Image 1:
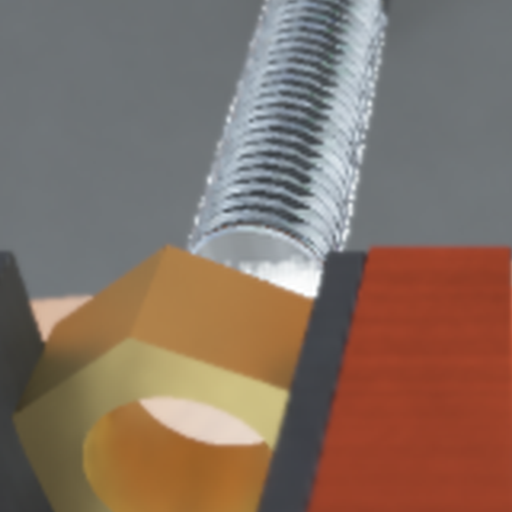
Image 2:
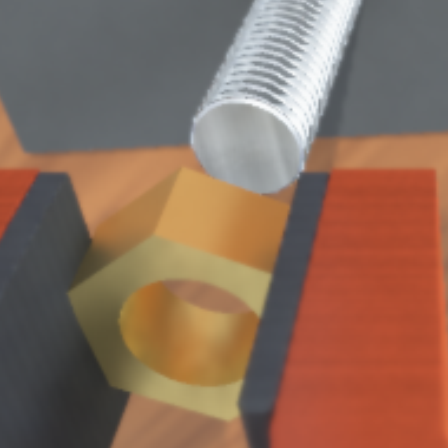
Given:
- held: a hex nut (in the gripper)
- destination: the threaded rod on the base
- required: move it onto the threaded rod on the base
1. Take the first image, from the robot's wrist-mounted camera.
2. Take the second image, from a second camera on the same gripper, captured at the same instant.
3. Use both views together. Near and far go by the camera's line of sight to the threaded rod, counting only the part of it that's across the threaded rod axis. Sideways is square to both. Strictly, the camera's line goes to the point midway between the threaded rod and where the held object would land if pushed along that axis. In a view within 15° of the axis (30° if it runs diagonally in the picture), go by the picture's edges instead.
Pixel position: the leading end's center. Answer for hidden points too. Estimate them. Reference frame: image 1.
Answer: (216, 376)
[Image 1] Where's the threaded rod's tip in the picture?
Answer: (257, 289)
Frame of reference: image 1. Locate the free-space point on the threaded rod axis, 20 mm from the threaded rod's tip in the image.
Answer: (203, 506)
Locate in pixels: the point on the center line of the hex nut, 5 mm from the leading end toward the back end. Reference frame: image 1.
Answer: (198, 432)
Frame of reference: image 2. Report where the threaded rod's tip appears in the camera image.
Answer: (247, 149)
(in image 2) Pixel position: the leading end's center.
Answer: (218, 262)
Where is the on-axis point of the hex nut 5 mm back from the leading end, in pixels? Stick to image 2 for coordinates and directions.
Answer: (204, 304)
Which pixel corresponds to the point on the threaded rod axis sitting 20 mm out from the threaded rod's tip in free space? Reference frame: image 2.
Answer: (184, 296)
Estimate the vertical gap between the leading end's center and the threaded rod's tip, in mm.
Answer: 12.2
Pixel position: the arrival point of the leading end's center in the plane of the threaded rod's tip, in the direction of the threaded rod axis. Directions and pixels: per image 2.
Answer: (252, 178)
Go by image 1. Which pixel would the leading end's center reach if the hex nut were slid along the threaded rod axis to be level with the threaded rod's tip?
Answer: (249, 253)
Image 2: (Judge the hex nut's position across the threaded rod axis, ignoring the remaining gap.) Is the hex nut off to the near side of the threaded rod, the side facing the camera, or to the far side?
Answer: far
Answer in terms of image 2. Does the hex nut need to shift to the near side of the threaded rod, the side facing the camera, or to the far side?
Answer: near
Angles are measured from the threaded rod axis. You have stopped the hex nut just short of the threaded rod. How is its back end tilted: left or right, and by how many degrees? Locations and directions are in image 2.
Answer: Right, 2°
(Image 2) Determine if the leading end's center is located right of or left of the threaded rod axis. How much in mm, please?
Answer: 1.3 mm right
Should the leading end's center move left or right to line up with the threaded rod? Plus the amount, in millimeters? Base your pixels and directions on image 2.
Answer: 1.3 mm left
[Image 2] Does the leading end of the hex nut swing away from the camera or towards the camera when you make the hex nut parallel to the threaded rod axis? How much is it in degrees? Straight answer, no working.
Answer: 0°
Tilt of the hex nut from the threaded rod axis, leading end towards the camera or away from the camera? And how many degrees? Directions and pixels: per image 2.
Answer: 0°
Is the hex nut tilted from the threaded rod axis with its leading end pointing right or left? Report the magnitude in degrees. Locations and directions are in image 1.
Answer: 2° right
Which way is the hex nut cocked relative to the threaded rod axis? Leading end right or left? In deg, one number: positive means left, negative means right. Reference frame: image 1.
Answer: -2
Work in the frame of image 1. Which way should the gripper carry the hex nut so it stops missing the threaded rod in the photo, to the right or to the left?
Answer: It should carry it to the right.
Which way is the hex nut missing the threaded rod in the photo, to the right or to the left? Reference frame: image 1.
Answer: It's missing it to the left.
